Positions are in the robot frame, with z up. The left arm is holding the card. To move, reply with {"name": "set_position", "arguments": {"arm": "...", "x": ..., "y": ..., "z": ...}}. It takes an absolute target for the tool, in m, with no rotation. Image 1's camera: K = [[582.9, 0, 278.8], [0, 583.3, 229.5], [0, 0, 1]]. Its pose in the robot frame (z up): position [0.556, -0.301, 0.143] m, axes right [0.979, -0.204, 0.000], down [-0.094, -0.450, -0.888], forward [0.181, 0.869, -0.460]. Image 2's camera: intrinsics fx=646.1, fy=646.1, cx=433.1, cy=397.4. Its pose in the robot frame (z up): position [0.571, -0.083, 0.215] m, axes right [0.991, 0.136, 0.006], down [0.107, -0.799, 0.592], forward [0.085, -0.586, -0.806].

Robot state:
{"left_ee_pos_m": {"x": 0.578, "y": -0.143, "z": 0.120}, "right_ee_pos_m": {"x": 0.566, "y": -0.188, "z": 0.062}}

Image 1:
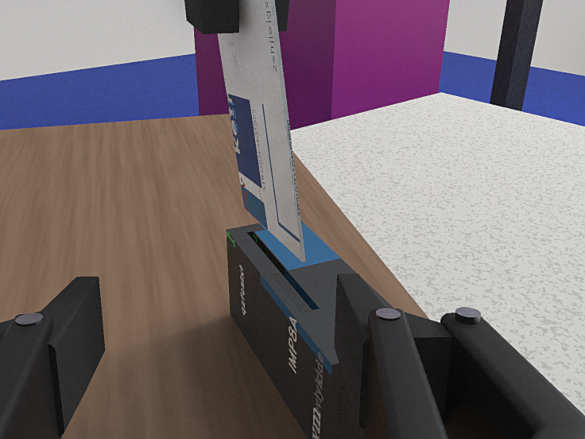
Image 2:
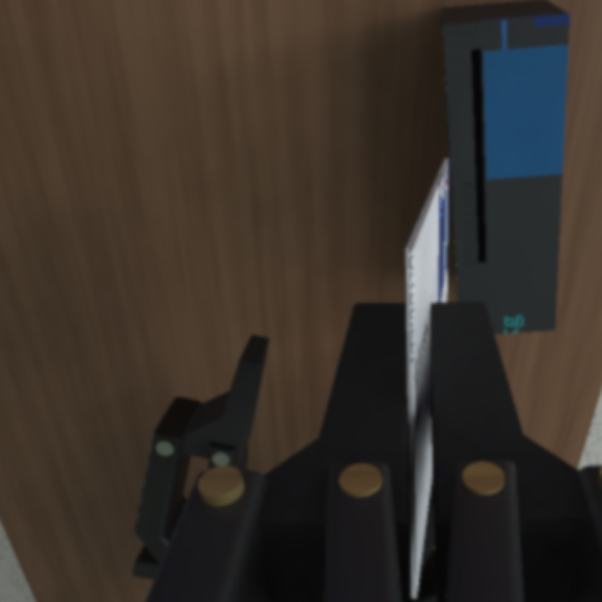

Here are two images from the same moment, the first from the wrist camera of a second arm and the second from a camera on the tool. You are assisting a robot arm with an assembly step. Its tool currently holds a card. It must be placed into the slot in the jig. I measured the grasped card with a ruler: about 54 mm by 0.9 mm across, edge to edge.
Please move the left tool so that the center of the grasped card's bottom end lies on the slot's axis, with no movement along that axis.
{"name": "set_position", "arguments": {"arm": "left", "x": 0.585, "y": -0.123, "z": 0.120}}
